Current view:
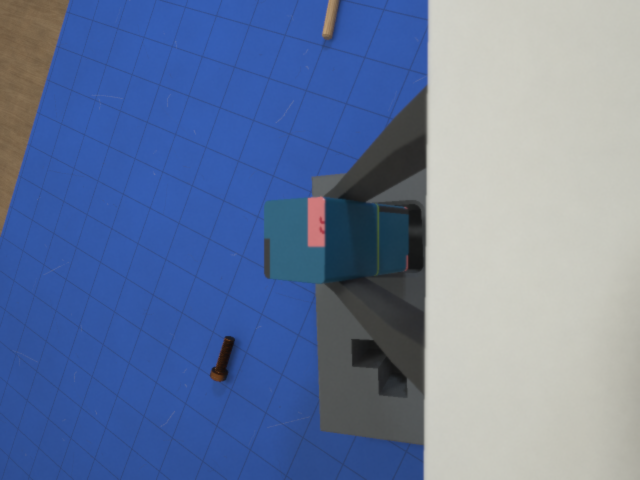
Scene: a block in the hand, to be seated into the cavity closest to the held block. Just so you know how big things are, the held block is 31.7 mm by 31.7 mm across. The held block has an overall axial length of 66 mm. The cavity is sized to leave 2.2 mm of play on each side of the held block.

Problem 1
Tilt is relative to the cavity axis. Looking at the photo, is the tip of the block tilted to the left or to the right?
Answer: To the right.
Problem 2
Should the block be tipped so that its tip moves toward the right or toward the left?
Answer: Its tip should move toward the left.
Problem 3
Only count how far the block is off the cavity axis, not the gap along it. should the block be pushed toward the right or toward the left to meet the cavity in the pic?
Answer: toward the right
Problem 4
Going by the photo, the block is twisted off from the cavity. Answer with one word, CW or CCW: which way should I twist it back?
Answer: CCW
